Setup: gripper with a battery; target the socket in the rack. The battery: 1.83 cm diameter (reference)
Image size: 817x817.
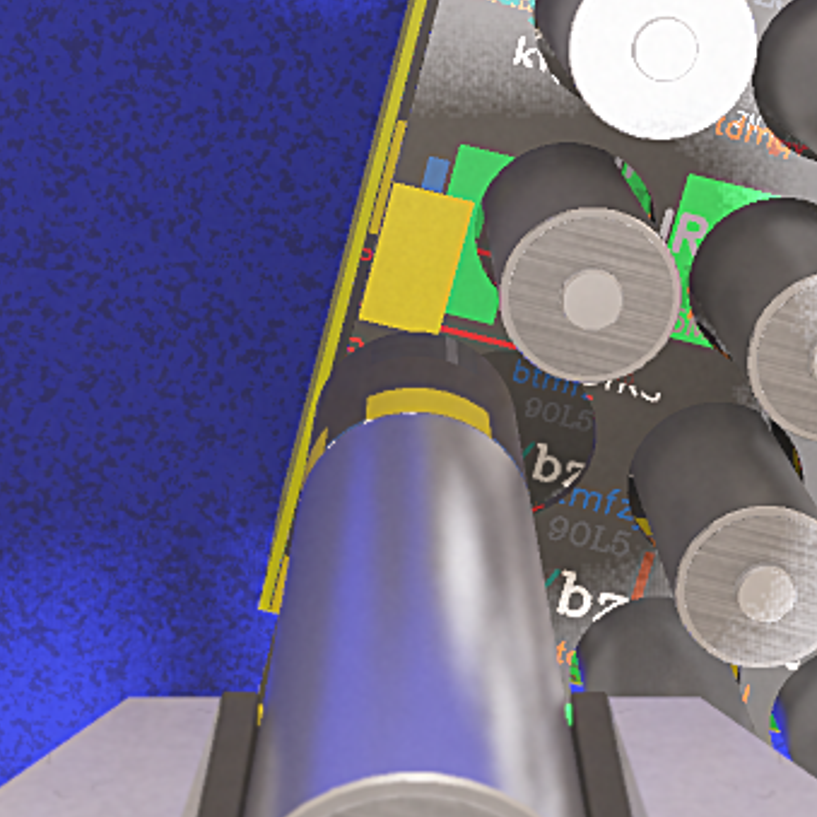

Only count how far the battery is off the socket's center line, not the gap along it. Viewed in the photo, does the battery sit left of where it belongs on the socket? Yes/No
Yes
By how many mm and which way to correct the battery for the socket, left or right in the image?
9 mm right
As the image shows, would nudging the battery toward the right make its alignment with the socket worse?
No
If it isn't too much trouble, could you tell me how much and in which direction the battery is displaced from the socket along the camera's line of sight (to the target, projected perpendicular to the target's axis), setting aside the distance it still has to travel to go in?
19 mm toward the camera
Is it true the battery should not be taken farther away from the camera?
No
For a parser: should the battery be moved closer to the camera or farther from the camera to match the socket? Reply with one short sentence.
It should be moved farther from the camera.
